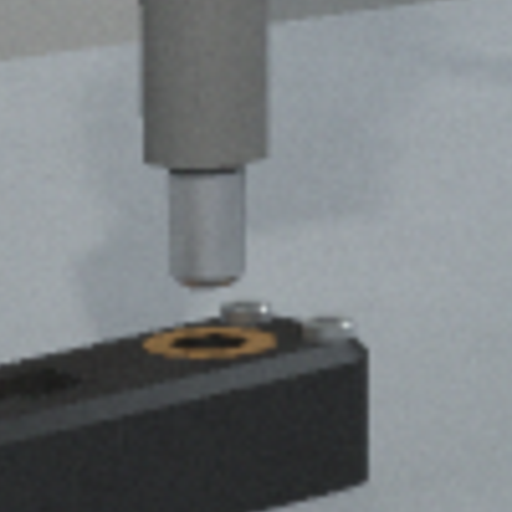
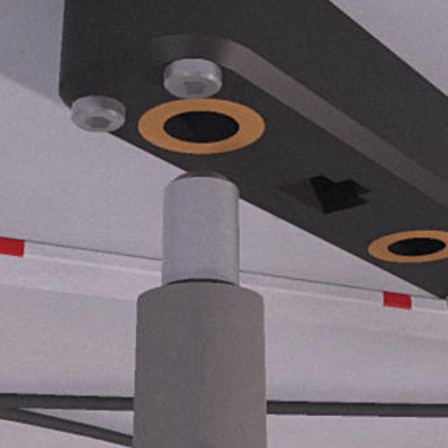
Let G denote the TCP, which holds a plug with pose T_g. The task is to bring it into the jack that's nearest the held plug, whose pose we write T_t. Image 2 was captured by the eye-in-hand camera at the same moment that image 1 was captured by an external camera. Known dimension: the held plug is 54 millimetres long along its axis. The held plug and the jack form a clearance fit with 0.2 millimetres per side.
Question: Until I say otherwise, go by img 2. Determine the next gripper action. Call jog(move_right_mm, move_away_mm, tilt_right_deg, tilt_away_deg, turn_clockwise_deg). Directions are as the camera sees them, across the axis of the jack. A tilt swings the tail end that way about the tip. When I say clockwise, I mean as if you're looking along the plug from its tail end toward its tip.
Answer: jog(0.0, 0.0, 0, 0, 0)
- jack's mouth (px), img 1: (209, 342)
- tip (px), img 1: (208, 283)
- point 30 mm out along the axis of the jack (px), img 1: (204, 74)
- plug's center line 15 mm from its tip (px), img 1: (205, 149)
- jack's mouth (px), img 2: (201, 127)
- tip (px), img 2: (201, 181)
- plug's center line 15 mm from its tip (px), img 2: (200, 310)
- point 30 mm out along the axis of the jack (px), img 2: (200, 387)
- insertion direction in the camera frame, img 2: [0.00, -0.91, 0.40]
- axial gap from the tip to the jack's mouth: 6.8 mm
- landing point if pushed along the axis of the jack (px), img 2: (201, 127)
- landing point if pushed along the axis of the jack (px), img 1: (209, 342)
